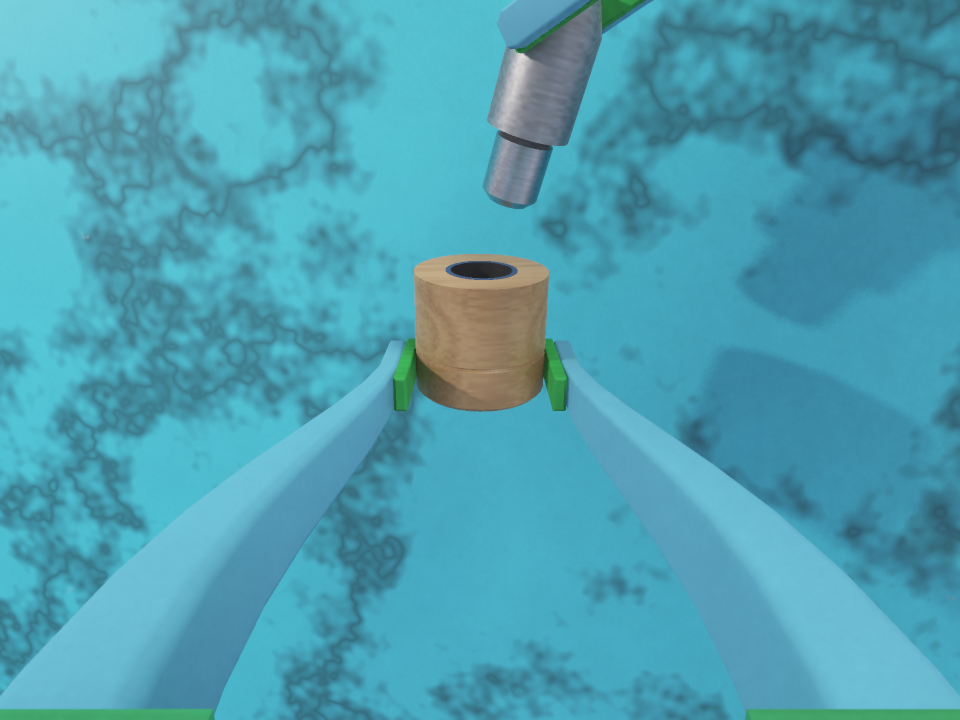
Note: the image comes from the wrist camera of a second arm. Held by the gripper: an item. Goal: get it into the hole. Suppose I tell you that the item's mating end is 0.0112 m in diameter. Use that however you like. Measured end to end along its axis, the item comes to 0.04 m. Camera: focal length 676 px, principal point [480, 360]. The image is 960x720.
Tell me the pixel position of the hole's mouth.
[481, 270]
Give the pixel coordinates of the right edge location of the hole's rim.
[512, 270]
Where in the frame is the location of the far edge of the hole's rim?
[482, 262]
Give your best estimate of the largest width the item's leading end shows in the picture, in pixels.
39
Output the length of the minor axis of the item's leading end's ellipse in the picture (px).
11
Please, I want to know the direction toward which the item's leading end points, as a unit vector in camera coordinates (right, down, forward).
[-0.26, 0.83, 0.50]
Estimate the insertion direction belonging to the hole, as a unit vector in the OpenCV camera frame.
[-0.02, 0.92, 0.39]
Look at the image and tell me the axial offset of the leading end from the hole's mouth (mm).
11.1
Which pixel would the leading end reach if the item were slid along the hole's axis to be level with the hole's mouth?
[505, 255]
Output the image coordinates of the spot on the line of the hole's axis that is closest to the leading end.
[482, 211]
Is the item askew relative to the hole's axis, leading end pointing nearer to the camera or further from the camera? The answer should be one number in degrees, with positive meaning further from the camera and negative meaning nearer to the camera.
7.9
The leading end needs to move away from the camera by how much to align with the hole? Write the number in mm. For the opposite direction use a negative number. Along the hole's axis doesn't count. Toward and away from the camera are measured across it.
-11.6
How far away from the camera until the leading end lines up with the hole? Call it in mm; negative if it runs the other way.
-11.6
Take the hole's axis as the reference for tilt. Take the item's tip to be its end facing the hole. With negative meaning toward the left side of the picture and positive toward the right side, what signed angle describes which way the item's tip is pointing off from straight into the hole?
-14.1°
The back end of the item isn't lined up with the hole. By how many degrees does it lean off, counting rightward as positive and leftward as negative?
+14.1°
